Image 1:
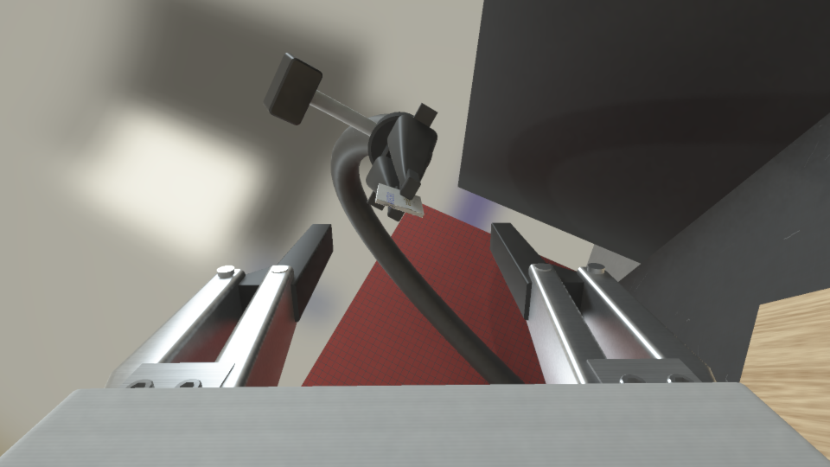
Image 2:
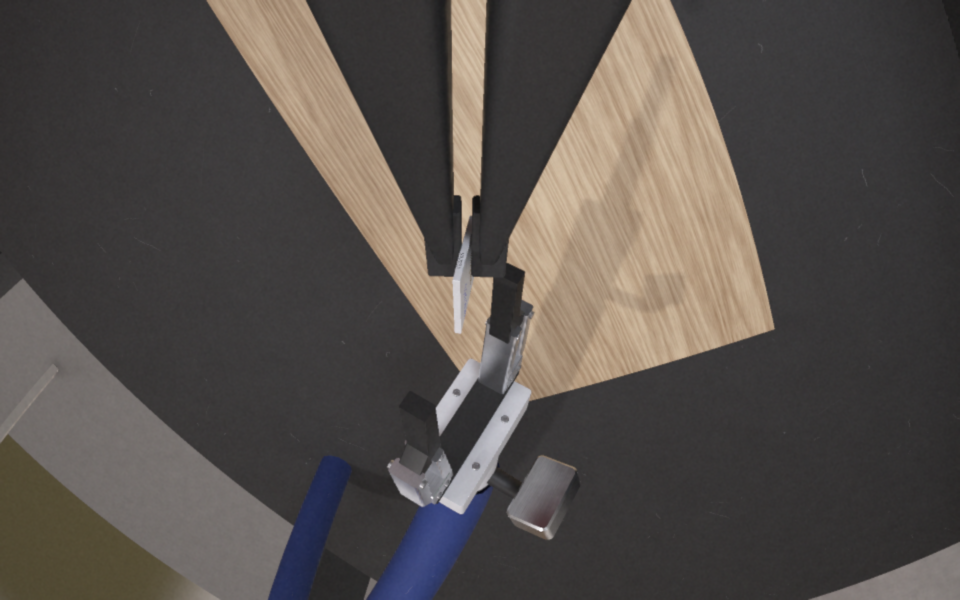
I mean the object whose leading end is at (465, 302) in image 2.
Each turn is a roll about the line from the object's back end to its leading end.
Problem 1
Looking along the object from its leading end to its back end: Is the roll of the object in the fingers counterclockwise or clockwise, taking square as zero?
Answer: Counterclockwise

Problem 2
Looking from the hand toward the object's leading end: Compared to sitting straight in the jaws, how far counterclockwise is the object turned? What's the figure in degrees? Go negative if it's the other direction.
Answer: -10
